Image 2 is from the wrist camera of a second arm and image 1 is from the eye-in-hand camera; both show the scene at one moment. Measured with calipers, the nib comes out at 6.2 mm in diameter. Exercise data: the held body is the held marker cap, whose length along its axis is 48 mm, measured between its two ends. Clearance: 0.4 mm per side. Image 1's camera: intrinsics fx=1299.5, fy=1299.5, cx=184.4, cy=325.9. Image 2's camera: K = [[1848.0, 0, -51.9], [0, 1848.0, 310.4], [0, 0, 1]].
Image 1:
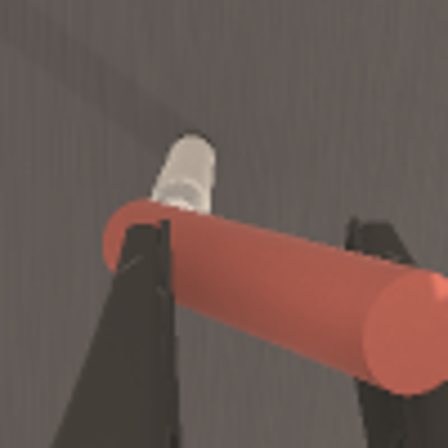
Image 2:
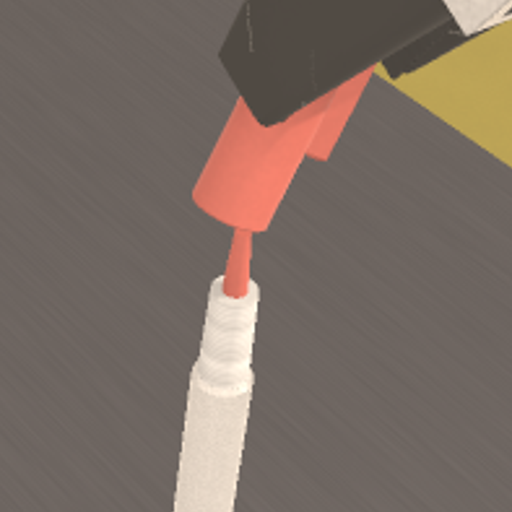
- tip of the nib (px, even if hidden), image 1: (171, 235)
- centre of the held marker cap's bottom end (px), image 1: (141, 242)
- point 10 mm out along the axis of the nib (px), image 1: (167, 251)
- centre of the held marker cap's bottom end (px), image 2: (227, 213)
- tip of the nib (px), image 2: (243, 231)
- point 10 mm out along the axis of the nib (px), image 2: (253, 160)
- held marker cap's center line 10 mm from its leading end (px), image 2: (267, 133)
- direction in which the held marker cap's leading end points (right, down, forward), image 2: [-0.38, 0.84, 0.38]
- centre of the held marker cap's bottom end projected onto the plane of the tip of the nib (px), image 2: (224, 241)
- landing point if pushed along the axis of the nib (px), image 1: (143, 236)
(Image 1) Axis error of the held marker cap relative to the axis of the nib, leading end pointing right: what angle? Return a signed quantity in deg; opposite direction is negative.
-28
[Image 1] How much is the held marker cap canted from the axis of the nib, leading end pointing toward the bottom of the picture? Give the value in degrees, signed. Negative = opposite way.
1
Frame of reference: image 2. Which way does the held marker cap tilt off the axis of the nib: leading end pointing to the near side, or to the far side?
near side
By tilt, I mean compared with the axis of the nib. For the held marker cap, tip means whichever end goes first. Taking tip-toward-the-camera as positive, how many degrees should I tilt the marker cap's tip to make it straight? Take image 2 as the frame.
-22 degrees
